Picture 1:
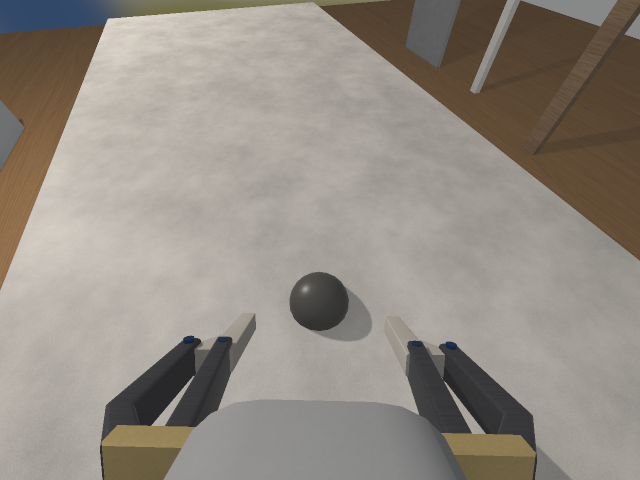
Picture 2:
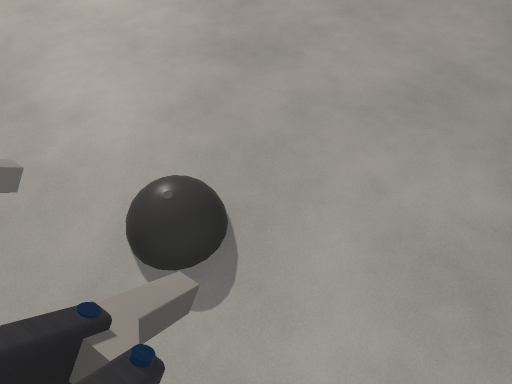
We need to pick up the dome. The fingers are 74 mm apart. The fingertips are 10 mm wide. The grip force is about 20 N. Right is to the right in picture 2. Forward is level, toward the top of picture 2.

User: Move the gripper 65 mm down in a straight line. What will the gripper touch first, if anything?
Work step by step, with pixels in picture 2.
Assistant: Path of the gripper's tip: (88, 227) to (140, 304)
Height above the table: 43 mm to -22 mm
After 40 mm, a finger hits the table at (51, 239).
Answer: The table
